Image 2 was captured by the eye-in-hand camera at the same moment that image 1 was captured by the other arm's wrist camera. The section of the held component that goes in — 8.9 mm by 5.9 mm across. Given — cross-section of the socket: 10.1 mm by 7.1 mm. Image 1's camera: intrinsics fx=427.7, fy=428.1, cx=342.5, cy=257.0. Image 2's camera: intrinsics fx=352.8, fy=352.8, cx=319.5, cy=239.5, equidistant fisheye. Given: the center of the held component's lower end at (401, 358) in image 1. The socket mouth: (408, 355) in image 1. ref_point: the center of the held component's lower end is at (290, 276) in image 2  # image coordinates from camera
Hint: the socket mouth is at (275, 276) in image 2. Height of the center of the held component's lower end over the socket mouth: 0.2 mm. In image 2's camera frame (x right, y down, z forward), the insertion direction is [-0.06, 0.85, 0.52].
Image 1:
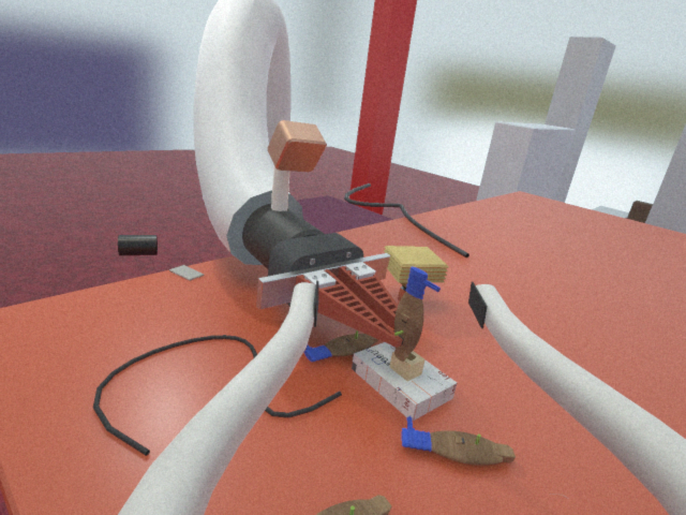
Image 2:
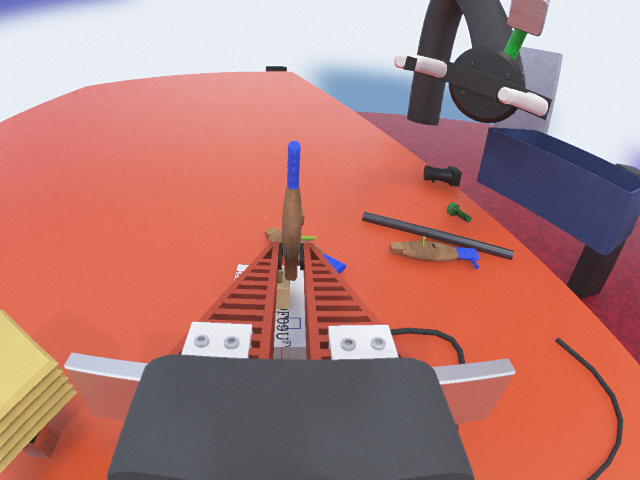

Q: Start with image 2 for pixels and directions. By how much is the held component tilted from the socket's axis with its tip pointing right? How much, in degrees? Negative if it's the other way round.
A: 0
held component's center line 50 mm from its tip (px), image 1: (415, 289)
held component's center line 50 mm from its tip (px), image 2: (293, 175)

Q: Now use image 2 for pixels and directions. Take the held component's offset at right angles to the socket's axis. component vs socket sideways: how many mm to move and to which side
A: 7.3 mm, left
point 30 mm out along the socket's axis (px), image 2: (274, 219)
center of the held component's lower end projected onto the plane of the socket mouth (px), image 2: (290, 277)
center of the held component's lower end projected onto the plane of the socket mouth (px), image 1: (401, 358)
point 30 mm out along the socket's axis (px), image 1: (417, 315)

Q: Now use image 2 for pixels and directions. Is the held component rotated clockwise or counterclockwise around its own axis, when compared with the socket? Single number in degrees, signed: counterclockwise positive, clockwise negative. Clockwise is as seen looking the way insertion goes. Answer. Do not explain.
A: 0
